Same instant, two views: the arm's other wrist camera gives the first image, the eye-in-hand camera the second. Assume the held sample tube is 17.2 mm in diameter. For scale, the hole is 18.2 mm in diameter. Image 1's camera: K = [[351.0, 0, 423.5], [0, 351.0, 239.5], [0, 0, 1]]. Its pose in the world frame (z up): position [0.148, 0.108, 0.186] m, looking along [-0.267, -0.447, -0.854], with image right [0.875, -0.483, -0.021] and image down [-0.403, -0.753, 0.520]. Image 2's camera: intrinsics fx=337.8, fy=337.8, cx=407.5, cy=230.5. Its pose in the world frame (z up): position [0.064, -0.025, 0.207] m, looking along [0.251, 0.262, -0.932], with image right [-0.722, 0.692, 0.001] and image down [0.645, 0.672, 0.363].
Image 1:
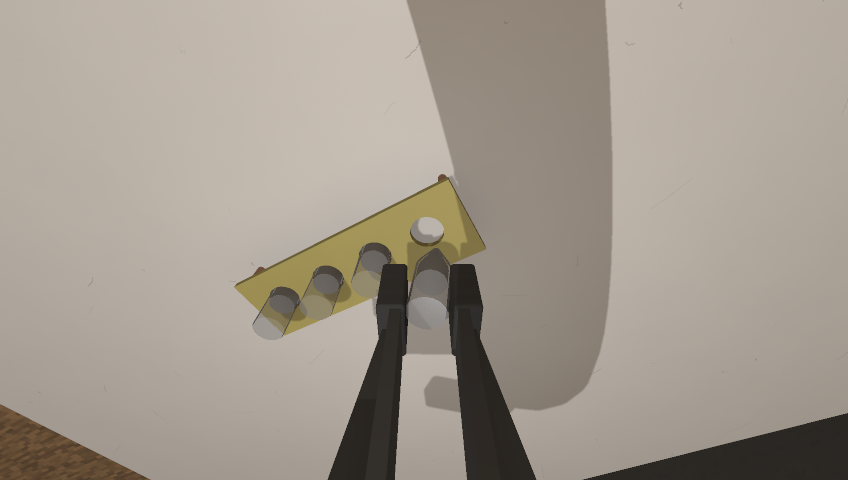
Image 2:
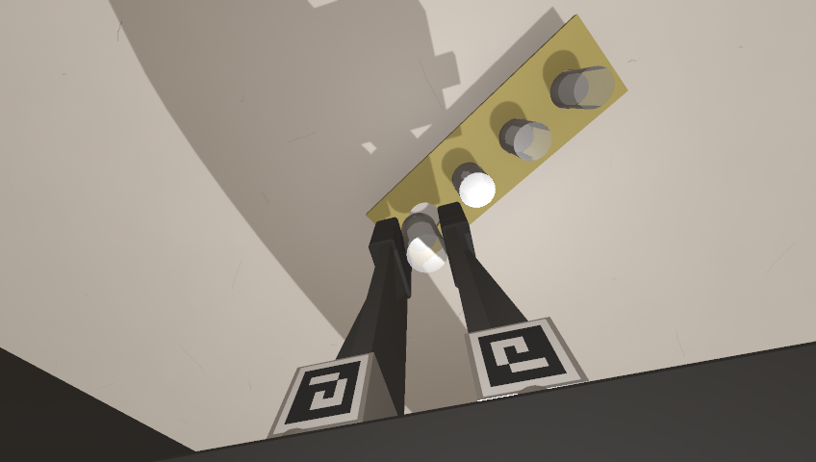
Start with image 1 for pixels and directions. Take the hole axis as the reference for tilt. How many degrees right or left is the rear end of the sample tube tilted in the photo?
5° left.

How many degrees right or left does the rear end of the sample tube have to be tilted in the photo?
5° right.

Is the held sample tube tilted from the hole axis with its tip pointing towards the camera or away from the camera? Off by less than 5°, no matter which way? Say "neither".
neither

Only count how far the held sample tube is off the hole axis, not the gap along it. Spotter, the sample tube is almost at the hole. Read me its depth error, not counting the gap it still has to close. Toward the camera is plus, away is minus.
-4.4 mm

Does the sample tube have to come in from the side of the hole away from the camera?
Yes

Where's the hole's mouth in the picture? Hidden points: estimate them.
(427, 232)

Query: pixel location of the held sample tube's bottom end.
(436, 251)

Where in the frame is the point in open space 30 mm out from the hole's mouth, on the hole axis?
(426, 265)

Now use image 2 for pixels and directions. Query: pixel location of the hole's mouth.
(424, 217)

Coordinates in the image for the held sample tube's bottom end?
(415, 219)

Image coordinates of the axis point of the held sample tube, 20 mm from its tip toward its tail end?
(419, 232)

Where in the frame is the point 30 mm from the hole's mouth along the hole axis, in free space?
(427, 237)

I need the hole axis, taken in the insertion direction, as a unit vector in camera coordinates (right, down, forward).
[0.00, -0.36, 0.93]

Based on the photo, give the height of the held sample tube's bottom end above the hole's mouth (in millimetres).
11.7

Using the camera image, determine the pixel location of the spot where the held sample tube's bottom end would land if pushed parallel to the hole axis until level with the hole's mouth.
(414, 212)

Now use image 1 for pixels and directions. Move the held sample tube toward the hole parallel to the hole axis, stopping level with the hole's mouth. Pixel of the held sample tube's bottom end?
(436, 239)
